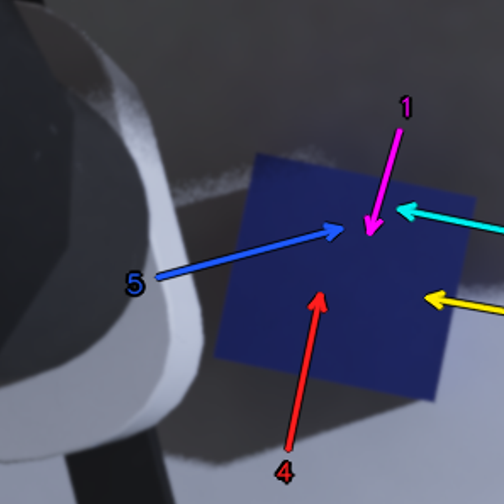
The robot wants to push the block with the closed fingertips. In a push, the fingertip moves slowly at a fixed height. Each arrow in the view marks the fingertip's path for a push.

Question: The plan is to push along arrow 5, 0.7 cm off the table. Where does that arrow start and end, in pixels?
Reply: From [158, 277] to [340, 228]

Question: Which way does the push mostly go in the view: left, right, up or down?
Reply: right

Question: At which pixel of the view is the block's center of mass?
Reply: [350, 282]

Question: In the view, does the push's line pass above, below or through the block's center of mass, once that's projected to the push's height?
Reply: Above it

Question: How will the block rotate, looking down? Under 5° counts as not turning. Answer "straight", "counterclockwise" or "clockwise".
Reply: clockwise
